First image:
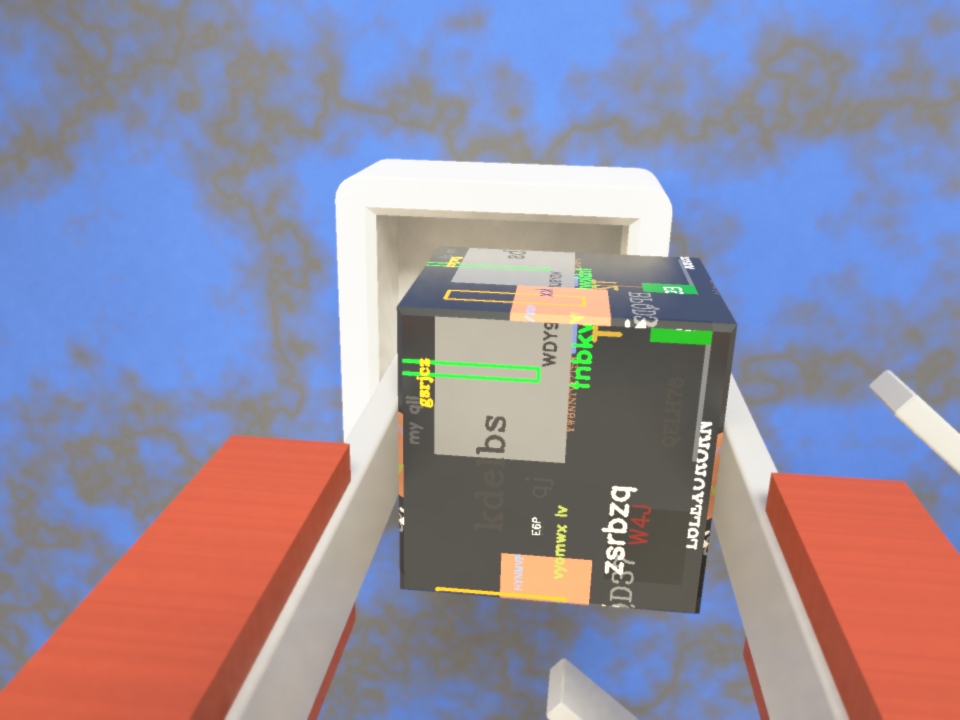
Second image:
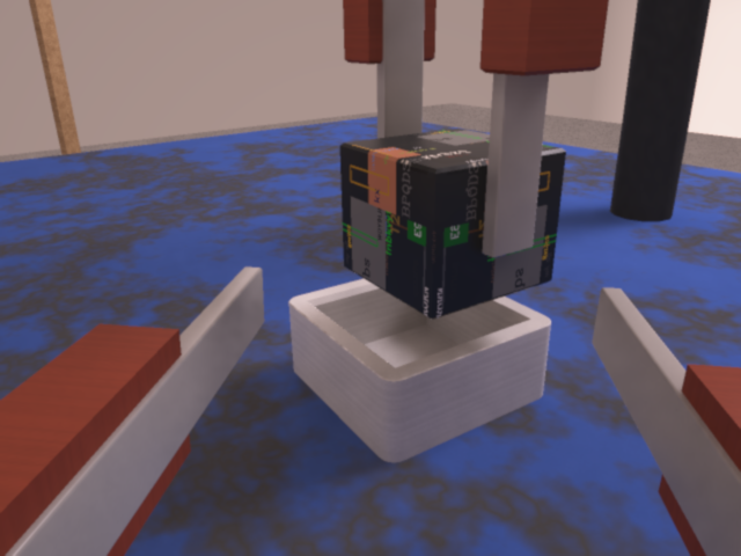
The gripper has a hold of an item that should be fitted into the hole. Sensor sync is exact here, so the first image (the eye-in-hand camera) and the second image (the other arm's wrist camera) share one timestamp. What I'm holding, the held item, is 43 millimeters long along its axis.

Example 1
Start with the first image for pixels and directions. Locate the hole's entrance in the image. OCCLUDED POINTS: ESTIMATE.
(496, 343)
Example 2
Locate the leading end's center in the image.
(560, 371)
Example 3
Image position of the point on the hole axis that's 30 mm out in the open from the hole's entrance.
(481, 394)
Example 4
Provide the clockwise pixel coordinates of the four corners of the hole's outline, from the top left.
(373, 216), (629, 227), (610, 461), (378, 445)
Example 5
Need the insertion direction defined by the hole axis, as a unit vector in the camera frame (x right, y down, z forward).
[0.11, -0.34, 0.93]
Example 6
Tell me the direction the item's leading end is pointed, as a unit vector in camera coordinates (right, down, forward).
[0.11, -0.34, 0.93]
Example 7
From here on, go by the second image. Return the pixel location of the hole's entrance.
(414, 309)
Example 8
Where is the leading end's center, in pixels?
(444, 275)
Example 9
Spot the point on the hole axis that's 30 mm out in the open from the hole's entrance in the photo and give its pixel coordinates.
(415, 230)
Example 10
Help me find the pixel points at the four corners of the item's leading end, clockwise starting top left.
(347, 268), (452, 242), (547, 282), (432, 319)
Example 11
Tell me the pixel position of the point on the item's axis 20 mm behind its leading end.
(446, 217)
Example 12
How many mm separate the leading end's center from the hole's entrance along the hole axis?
18 mm
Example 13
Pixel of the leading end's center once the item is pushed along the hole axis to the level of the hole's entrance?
(442, 323)
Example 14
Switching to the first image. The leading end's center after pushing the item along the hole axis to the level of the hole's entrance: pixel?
(562, 342)
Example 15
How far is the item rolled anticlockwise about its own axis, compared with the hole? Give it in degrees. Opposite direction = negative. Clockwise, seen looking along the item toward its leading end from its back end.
0
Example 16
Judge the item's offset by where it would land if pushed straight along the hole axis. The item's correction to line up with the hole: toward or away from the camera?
Away
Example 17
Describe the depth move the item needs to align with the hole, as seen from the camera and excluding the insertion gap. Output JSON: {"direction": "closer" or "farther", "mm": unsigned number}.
{"direction": "farther", "mm": 3}
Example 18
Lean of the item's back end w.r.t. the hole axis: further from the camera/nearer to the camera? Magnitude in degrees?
0°
